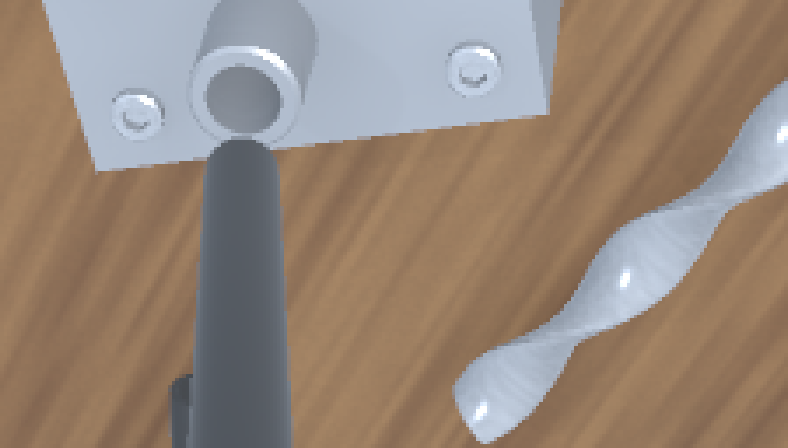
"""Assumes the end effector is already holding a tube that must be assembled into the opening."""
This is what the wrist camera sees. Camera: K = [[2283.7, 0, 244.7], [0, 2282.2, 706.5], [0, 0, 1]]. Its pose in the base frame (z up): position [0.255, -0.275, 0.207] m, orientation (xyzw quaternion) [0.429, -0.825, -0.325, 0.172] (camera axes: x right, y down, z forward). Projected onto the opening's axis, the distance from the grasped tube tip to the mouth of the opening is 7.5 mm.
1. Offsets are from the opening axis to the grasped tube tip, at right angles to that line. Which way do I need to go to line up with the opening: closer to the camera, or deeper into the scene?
Closer to the camera.

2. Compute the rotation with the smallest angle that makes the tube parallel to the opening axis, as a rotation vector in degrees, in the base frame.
[-17, -9, 2]

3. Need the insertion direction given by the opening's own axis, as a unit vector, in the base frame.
[-0.06, -0.15, -0.99]

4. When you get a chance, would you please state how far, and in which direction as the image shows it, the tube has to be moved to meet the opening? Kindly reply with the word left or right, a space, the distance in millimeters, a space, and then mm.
left 1.6 mm

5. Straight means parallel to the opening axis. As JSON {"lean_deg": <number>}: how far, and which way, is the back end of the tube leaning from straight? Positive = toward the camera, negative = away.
{"lean_deg": 19}

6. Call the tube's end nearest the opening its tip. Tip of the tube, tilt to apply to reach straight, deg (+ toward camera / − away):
19°

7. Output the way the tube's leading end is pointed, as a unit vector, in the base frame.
[-0.22, 0.15, -0.97]
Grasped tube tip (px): [241, 175]
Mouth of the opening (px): [243, 100]
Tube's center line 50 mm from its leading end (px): [240, 391]
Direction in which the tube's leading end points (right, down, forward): [0.00, -0.47, 0.88]
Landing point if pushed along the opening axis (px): [255, 126]
